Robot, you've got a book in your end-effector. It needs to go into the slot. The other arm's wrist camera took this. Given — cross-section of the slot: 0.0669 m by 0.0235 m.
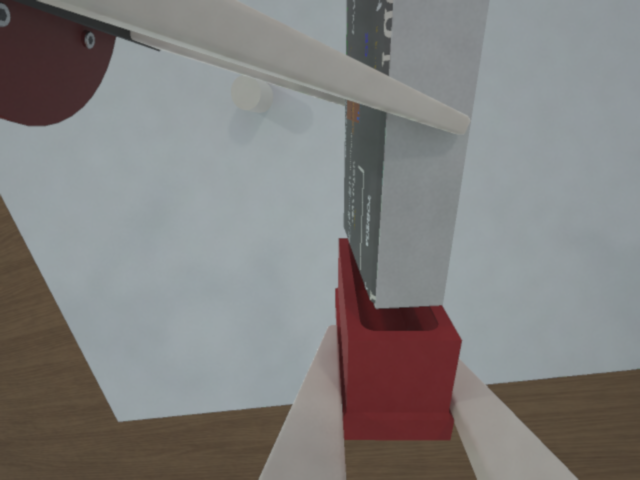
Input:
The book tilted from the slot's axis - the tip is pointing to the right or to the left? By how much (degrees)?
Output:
0.0 degrees
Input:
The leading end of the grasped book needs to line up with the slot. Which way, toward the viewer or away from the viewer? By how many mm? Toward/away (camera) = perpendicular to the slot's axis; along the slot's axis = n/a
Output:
3.3 mm away
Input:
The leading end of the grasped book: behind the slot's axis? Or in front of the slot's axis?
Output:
In front
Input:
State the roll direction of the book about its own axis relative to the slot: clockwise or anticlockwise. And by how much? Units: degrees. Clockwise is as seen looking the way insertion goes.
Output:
4.5 degrees anticlockwise
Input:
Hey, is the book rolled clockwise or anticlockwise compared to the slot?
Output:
Anticlockwise
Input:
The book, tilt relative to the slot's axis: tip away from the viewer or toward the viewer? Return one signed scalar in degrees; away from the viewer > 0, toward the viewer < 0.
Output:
0.0
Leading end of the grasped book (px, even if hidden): (382, 256)
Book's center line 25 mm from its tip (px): (386, 189)
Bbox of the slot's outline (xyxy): [347, 240, 442, 331]
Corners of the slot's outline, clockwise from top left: (347, 241), (396, 240), (442, 330), (361, 331)
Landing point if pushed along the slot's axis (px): (380, 279)
